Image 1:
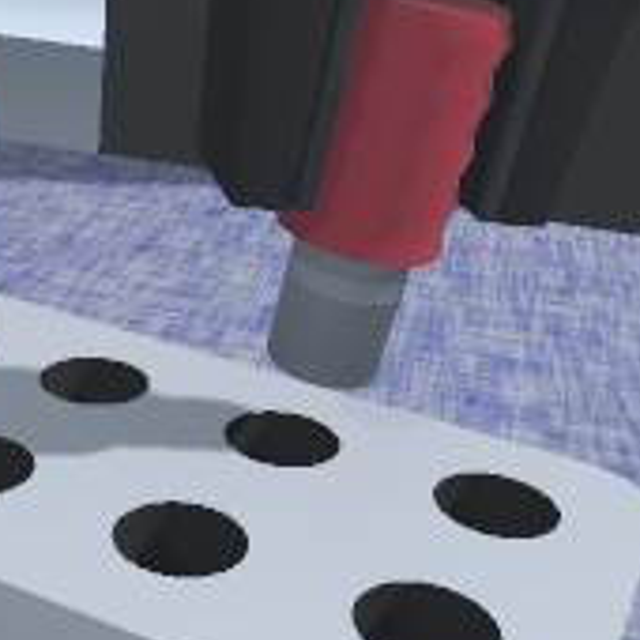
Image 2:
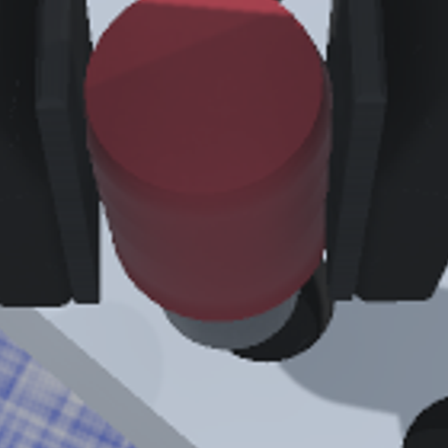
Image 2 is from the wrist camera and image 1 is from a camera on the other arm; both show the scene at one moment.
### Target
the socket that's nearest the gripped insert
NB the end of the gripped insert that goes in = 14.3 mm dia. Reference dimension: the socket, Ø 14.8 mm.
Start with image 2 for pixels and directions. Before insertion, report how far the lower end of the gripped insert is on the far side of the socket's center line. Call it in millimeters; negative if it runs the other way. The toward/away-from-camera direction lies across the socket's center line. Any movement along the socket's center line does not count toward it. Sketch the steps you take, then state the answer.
Image 2: tip at (228, 284), socket at (265, 293)
Image 1: tip at (320, 362), socket at (282, 438)
Let g be the gap along the axis, d the offset away from image 2's camera, and s the offset to the right in image 2
s ≈ -3.9 mm
In image 2 it looks -0.1 mm out along the axis: 0.28 g + 0.96 d + 0.03 s = -0.1
In image 1 it looks 10.0 mm out along the axis: 0.89 g - 0.46 d - 0.05 s = 10.0
Solving: g = 9.6 mm, d = -2.8 mm
=> -2.8
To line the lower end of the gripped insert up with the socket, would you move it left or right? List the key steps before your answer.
Tip at (228, 284), socket at (265, 293)
Gap along the axis ≈ 9.6 mm
Pushed straight in, it lands at (223, 309)
Its miss has a component of 37.1 px left
Scale that way ≈ 9.54 px/mm
Offset = 37.1 / 9.54 = 3.9 mm
=> Right
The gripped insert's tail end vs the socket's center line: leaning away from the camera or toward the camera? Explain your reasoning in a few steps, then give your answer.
Tip at (228, 284)
30 mm back along its center line: (213, 162)
If it were straight, that would be at (249, 186)
The difference has a component of 14.5 px away from the camera
At about 11.07 px/mm, that's 14.5 / 11.07 = 1.3 mm
Its tail end leans asin(1.3 / 30) = 2° that way, so its tip points toward the camera
=> Away
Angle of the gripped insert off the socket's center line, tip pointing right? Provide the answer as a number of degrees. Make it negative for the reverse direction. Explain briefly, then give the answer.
Tip at (228, 284)
30 mm back along its center line: (213, 162)
If it were straight, that would be at (249, 186)
The difference has a component of 41.4 px left
At about 11.76 px/mm, that's 41.4 / 11.76 = 3.5 mm
Its tail end leans asin(3.5 / 30) = 7° that way, so its tip points right
=> 7
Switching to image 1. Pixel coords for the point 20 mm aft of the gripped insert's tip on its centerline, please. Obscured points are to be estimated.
(363, 212)
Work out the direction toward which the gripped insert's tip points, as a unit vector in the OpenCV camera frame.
[-0.20, 0.85, 0.48]
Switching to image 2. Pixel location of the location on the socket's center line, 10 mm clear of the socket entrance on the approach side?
(273, 266)
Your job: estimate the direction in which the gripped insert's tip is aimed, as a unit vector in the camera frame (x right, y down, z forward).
[0.06, 0.41, 0.91]
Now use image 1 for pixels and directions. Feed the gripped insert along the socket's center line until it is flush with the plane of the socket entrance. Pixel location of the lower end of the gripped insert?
(311, 430)
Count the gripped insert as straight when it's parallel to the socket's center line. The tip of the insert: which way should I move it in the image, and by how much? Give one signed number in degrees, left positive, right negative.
-7°
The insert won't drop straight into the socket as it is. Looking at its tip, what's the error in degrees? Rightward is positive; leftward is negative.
-7°
